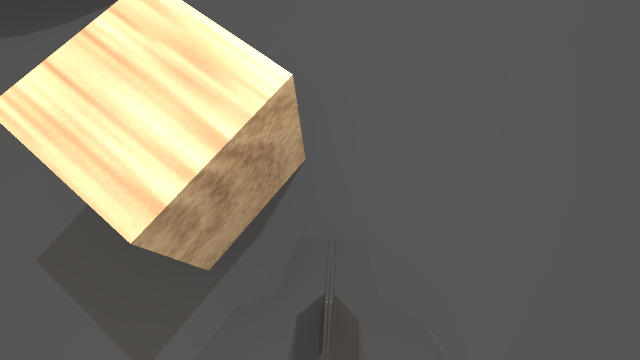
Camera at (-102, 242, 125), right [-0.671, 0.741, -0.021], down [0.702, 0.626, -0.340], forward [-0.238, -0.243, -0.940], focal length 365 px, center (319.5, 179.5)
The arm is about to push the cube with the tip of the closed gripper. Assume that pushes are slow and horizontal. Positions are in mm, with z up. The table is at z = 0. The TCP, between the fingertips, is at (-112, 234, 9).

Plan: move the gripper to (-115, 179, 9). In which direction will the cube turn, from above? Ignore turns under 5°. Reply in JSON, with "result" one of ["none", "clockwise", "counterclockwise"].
{"result": "counterclockwise"}

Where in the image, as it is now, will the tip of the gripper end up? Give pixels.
(218, 153)

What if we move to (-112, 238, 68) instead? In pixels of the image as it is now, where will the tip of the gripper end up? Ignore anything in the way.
(353, 241)
